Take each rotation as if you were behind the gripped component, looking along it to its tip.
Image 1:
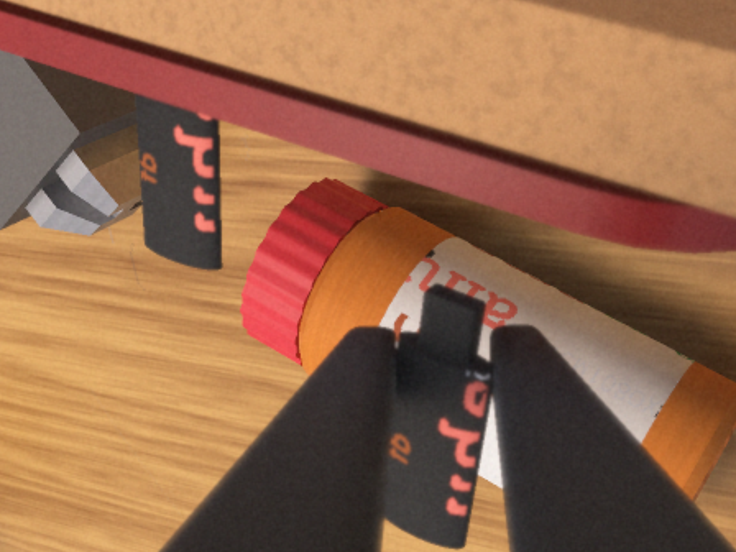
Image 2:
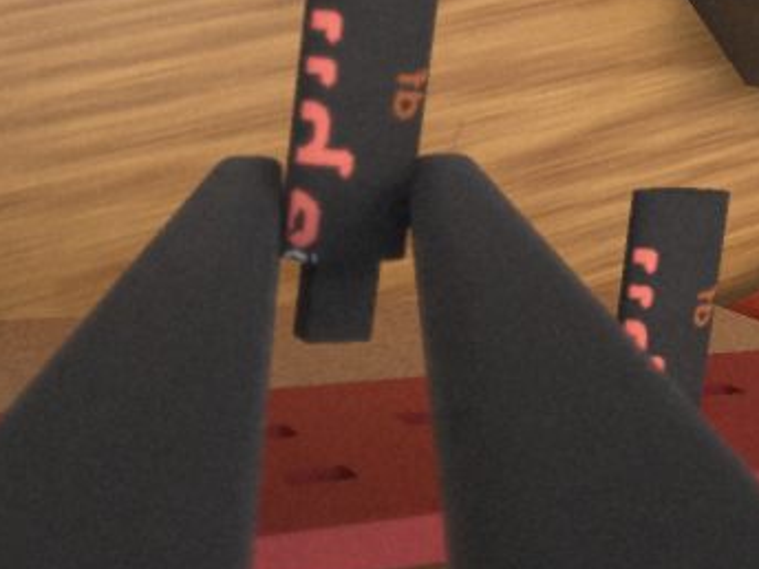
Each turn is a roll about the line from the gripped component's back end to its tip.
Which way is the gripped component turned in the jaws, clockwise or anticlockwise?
Anticlockwise
